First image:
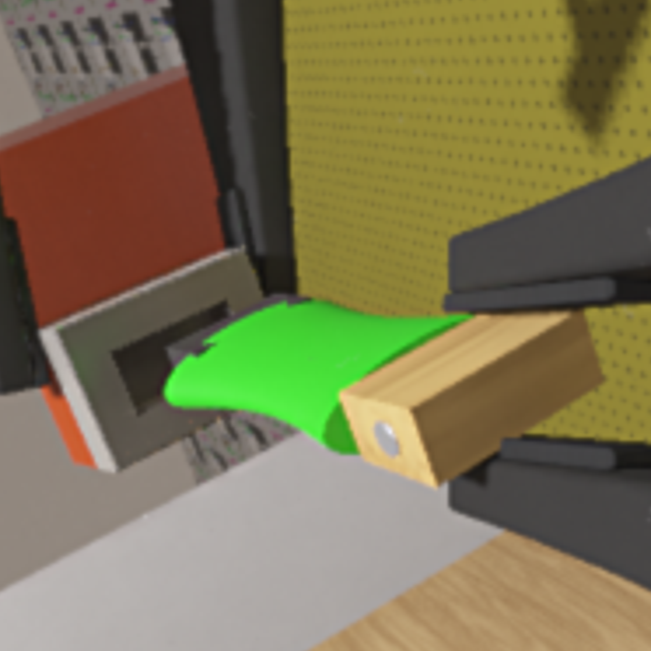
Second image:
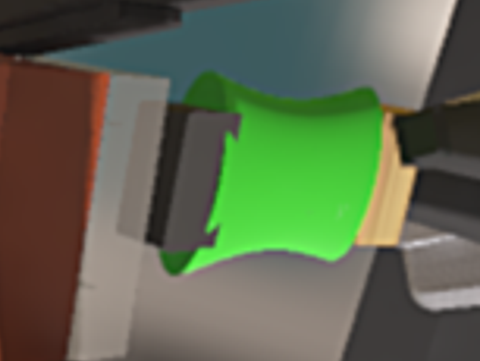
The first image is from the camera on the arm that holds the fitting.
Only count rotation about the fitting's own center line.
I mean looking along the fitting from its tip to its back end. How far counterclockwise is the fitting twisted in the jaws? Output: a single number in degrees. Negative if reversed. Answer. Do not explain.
-25.8
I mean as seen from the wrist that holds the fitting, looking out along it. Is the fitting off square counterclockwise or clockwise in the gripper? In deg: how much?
Counterclockwise, 25.8 deg
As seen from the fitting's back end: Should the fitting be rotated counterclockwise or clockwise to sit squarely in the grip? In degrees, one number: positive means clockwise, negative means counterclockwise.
25.8
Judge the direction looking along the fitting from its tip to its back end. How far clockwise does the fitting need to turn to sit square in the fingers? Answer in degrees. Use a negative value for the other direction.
-25.8
